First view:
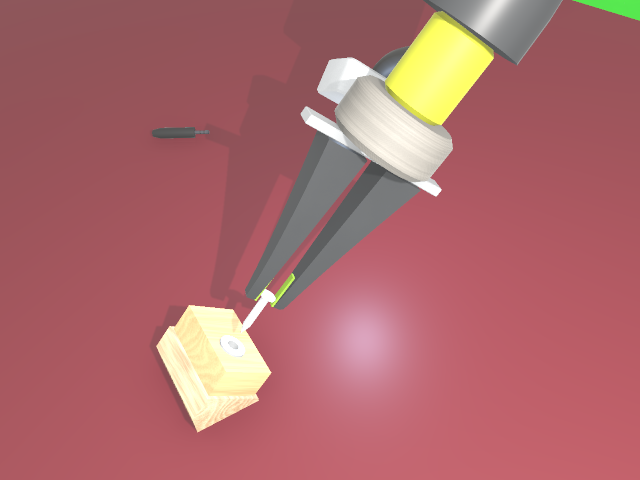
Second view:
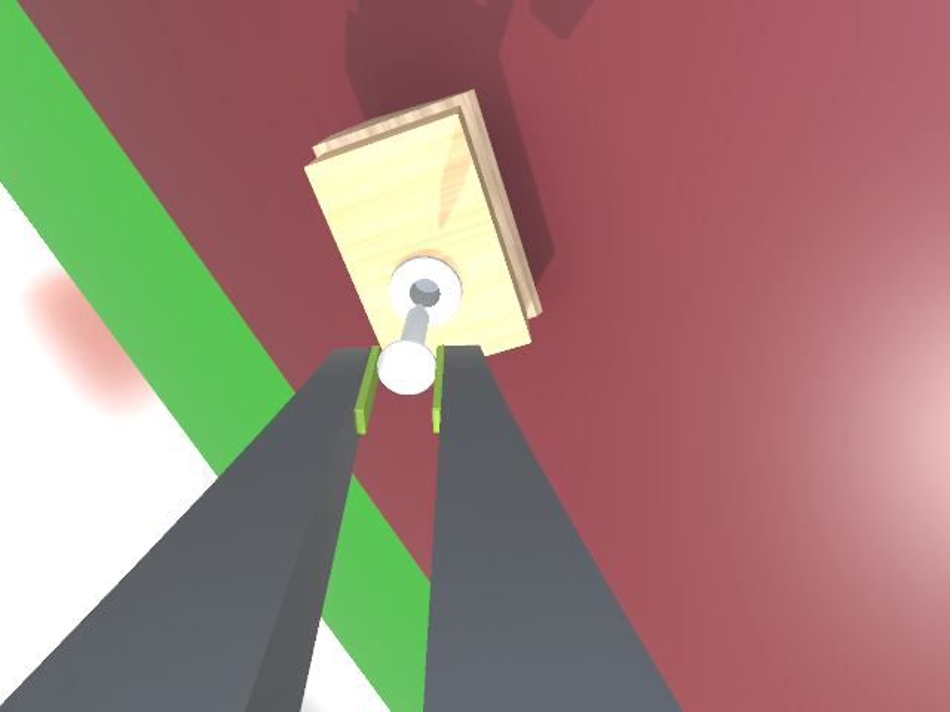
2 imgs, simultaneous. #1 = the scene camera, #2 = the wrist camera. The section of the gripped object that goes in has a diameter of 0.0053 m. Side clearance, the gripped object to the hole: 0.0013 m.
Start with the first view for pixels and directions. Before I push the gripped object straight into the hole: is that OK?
Yes. It's lined up and straight, so push it straight in.
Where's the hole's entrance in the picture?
(233, 345)
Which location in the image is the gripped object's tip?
(240, 332)
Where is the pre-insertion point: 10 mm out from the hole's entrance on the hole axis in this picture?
(240, 334)
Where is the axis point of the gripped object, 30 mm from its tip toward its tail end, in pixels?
(264, 299)
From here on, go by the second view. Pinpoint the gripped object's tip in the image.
(420, 305)
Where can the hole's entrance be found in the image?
(424, 293)
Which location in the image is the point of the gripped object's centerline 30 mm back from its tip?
(408, 359)
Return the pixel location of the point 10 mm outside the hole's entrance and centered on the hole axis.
(421, 307)
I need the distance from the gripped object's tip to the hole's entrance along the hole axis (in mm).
11 mm
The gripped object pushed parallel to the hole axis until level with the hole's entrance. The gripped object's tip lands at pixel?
(423, 290)
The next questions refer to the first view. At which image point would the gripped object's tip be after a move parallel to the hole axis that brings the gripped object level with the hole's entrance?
(232, 344)
